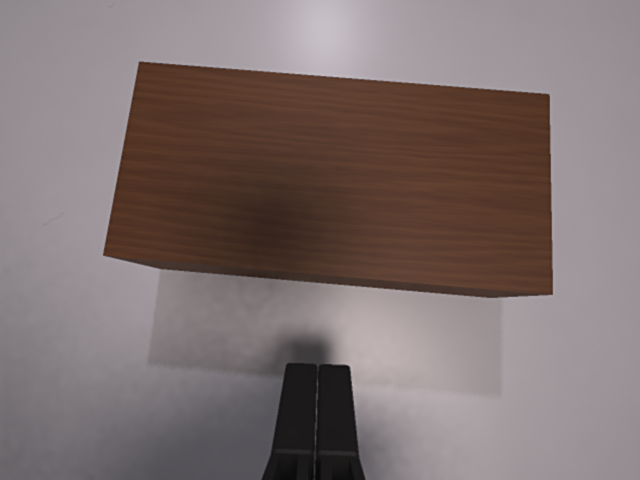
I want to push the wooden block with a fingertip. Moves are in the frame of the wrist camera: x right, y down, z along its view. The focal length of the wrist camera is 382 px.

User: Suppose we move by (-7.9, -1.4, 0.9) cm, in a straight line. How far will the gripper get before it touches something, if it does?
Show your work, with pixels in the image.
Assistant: Path of the gripper's tip: (317, 387) to (55, 328)
Height above the table: 2.8 cm to 2.2 cm
Nothing is in the way.
Answer: All the way
